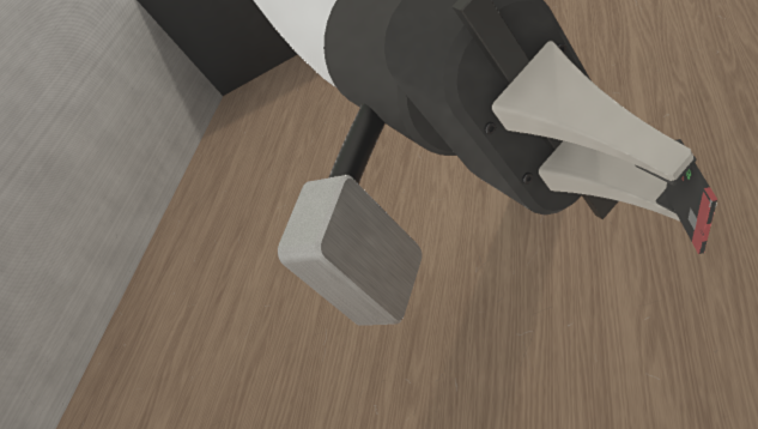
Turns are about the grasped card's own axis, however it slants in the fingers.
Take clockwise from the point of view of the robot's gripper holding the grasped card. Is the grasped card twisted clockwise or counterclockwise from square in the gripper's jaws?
counterclockwise
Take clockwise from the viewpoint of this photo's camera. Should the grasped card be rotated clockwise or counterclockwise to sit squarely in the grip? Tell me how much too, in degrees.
28° counterclockwise
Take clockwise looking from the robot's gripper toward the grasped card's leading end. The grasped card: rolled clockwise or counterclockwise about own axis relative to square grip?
counterclockwise
